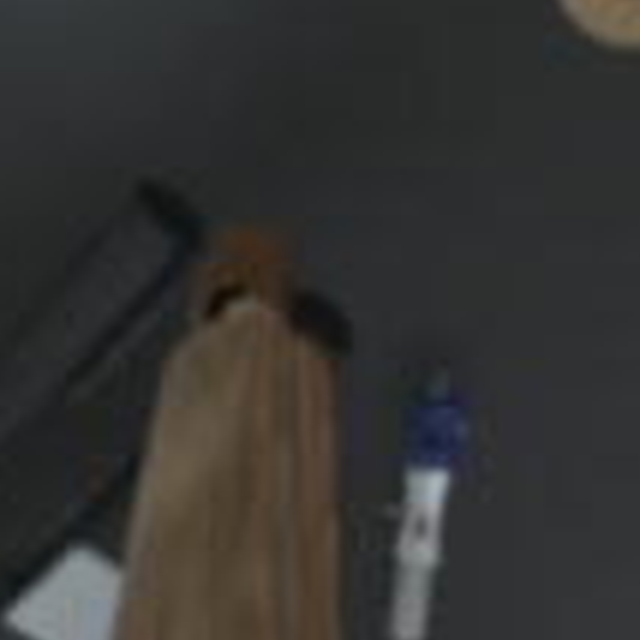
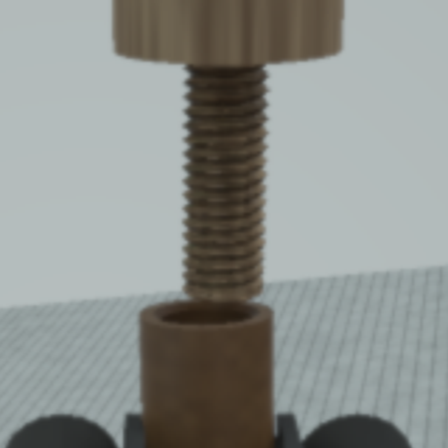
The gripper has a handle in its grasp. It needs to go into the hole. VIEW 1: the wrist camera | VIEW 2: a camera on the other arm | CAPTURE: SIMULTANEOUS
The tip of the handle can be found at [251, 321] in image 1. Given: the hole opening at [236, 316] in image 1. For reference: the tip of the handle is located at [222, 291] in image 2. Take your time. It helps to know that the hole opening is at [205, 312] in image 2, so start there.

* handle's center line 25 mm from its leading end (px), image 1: [244, 401]
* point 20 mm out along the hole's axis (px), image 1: [232, 369]
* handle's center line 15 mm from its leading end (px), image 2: [225, 132]
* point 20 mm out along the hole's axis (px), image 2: [202, 96]
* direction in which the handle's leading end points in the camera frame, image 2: [0.01, 0.93, 0.37]
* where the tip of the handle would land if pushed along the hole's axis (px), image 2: [223, 309]
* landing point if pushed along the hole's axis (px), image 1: [251, 317]
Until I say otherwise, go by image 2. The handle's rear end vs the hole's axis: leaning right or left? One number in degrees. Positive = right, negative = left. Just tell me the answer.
+1
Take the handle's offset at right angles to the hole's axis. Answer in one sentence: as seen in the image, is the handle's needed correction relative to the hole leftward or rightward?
Its needed correction is leftward.
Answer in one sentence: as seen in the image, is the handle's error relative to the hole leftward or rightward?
Its error is rightward.
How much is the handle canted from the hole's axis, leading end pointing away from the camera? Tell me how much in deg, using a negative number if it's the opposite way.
+4
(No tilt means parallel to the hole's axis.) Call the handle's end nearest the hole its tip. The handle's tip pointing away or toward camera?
away
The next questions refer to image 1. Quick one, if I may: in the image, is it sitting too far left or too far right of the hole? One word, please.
right
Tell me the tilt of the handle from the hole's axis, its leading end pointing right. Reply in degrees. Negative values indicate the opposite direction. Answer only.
+1
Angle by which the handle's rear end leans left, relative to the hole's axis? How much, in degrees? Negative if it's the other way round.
+1
